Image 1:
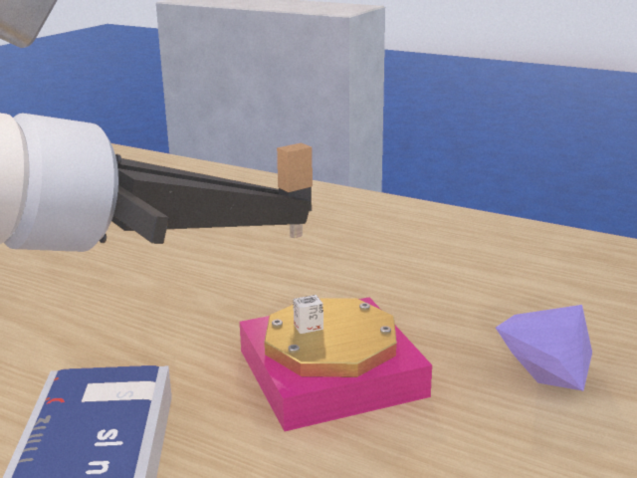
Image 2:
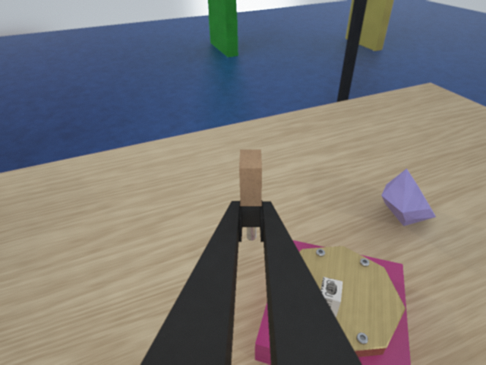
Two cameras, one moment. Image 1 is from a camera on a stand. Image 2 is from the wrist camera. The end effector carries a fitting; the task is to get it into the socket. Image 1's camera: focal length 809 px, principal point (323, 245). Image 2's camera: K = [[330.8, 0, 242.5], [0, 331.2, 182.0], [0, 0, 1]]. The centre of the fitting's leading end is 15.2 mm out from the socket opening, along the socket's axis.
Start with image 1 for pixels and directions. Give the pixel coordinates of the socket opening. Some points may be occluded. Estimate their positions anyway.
(307, 300)

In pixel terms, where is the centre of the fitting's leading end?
(296, 236)

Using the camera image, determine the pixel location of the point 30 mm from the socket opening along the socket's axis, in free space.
(306, 245)

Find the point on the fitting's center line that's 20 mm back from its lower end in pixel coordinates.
(295, 201)

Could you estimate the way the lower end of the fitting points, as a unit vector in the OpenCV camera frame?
[0.00, 0.92, 0.40]

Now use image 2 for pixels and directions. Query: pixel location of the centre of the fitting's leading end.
(251, 235)

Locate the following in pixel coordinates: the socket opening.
(331, 288)

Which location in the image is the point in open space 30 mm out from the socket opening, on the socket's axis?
(341, 250)

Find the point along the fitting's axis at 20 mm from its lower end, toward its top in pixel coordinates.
(251, 208)

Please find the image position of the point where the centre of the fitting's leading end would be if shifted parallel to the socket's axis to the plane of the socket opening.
(251, 254)

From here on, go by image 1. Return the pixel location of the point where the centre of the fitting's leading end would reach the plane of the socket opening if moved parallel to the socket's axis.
(296, 261)

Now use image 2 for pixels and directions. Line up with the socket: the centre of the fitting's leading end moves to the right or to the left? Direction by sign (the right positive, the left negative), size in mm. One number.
+44.8

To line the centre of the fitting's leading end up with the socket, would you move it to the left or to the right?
Right

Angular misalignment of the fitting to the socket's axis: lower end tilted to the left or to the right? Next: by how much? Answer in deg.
1° right

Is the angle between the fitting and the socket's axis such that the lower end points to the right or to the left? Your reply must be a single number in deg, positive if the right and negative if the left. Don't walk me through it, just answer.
+1

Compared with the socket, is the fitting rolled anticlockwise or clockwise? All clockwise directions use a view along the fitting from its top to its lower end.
Anticlockwise

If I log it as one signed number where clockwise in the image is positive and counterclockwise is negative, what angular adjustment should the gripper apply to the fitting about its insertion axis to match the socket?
16°

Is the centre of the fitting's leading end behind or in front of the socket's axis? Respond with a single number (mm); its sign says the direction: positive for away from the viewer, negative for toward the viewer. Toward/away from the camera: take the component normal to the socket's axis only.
+14.3

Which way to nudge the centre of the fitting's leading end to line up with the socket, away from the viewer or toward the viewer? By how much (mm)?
14.3 mm toward

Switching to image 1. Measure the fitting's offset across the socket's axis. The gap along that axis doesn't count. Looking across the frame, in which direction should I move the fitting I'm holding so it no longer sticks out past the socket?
To the right.

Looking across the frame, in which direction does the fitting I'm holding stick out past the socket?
To the left.

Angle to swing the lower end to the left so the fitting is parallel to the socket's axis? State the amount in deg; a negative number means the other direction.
0
